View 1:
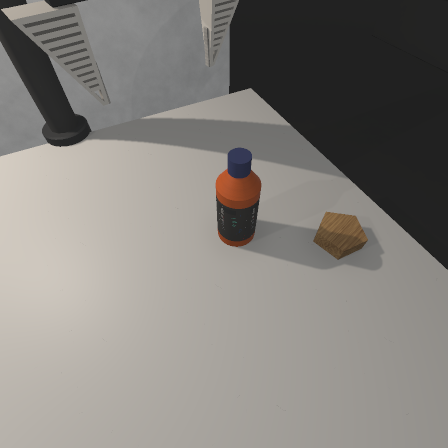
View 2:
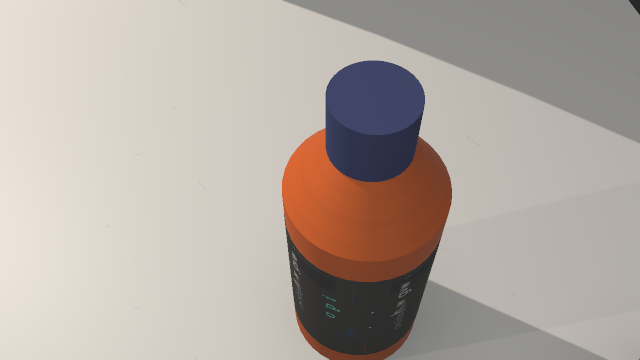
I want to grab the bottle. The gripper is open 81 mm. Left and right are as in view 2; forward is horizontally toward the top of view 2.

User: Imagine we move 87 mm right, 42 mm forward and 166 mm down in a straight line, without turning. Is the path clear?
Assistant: No.
